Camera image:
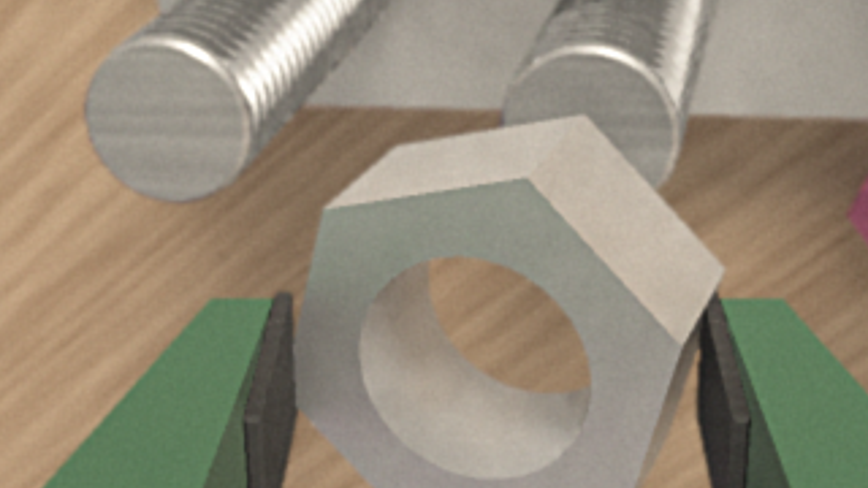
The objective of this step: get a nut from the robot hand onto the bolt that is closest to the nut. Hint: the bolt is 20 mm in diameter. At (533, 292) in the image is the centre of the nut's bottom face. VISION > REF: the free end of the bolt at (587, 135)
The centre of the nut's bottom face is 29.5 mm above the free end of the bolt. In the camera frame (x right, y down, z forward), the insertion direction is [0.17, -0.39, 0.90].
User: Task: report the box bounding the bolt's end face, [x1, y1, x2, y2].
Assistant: [504, 53, 672, 214]
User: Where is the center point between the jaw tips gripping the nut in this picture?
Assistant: (496, 352)
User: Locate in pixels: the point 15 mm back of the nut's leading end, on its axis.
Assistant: (480, 360)
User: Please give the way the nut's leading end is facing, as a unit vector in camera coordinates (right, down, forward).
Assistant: [0.32, -0.38, 0.87]
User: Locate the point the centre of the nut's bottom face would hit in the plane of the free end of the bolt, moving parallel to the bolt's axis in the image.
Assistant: (576, 183)
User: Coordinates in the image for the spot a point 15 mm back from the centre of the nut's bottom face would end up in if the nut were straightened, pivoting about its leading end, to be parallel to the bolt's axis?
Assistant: (506, 363)
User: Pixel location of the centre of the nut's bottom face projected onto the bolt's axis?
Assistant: (545, 238)
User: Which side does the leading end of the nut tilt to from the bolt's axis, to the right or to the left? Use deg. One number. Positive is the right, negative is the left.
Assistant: 8
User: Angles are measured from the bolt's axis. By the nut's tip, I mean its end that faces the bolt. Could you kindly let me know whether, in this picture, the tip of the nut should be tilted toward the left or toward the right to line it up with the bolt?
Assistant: The tip should be tilted toward the left.
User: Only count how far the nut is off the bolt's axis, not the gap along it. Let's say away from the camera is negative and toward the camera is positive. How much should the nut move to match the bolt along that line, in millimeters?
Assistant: +5.6 mm
